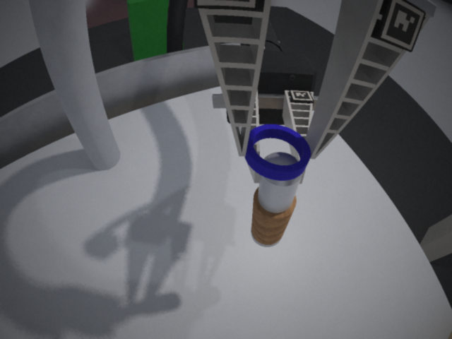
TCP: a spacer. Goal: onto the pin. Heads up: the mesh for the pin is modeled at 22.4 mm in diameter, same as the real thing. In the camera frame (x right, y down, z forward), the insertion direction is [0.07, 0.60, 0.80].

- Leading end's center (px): (275, 155)
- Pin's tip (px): (282, 165)
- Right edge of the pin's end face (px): (299, 169)
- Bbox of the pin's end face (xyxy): [264, 152, 299, 180]
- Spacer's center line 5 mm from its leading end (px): (278, 147)
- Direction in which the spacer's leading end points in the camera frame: [-0.05, 0.64, 0.77]
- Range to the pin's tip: 11.5 cm

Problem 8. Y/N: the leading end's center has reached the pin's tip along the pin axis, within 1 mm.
No
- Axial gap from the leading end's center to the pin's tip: 0.58 cm
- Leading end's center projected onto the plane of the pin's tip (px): (274, 162)

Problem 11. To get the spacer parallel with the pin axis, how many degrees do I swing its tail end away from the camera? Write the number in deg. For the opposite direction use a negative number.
-5.0

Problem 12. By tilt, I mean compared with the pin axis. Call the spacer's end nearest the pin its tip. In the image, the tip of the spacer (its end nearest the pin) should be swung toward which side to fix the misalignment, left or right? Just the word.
right
